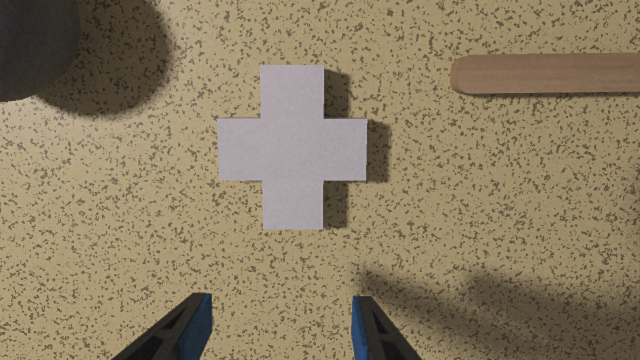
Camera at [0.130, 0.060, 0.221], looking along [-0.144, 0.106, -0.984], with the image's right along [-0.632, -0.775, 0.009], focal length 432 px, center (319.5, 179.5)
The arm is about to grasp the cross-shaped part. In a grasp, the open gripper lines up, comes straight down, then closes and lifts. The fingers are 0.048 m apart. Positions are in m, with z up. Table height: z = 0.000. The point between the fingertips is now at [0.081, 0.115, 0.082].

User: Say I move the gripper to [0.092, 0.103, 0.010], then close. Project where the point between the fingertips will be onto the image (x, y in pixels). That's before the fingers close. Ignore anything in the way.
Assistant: [296, 214]

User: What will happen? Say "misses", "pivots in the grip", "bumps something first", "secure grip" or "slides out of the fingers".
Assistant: secure grip
